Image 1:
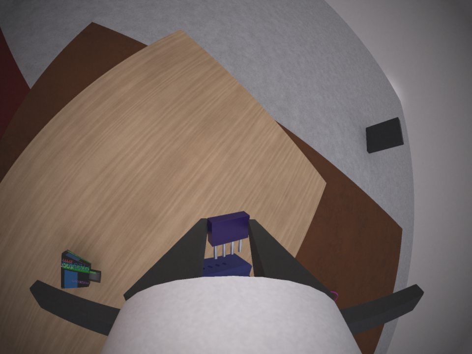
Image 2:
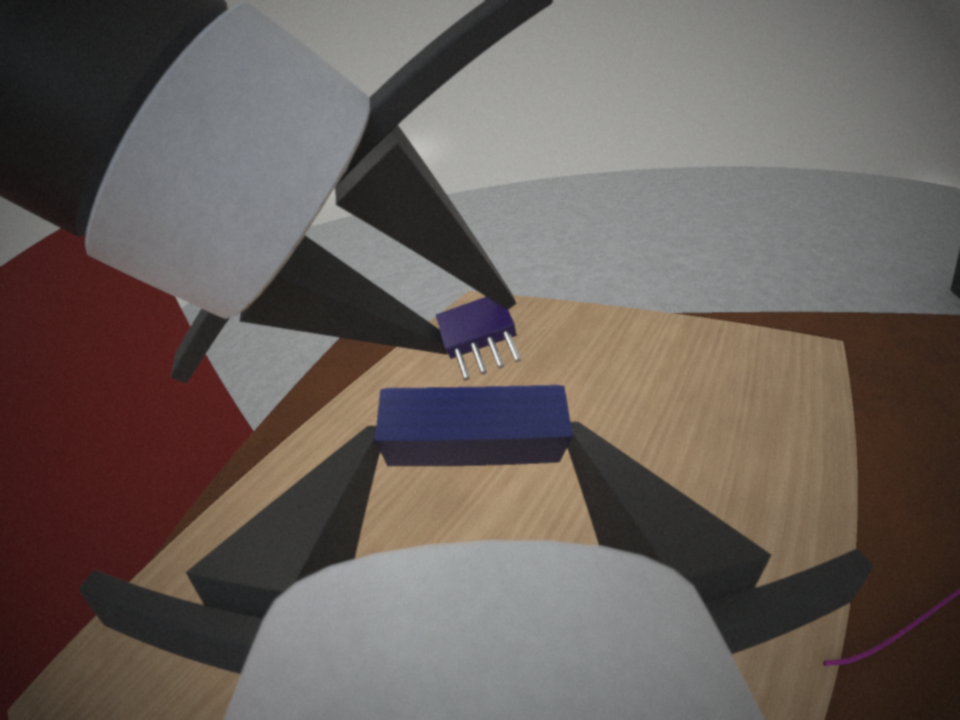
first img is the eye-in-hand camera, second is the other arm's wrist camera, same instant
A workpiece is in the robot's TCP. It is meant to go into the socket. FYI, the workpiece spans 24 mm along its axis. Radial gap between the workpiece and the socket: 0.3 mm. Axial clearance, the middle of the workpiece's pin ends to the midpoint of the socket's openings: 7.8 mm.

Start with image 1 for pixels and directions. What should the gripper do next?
Tilt the workpiece's tail end 10.2 deg to the right and 10.2 deg away from the viewer, pivoting on its leading end. Roll it 12.0 deg anticlockwise, as seen from its tail end. Shift the workpiece 6.3 mm to the left and 2.4 mm toward the viewer. Then slide it straight in.
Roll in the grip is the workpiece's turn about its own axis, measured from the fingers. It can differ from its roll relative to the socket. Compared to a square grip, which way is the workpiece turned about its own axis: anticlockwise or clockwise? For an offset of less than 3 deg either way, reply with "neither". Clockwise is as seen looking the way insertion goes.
Anticlockwise
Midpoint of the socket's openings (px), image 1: x=213, y=265
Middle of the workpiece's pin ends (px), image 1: x=228, y=254
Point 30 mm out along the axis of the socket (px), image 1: x=224, y=217
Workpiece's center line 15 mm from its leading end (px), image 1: x=228, y=232
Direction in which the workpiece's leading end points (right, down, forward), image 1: [-0.04, 0.96, 0.26]
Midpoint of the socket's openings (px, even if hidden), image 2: x=470, y=399
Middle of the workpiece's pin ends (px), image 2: x=492, y=369
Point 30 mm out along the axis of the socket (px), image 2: x=469, y=317
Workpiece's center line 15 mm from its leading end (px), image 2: x=477, y=330
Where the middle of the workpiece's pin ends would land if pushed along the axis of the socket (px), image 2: x=493, y=393
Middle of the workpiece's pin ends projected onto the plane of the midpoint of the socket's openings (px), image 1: x=225, y=266
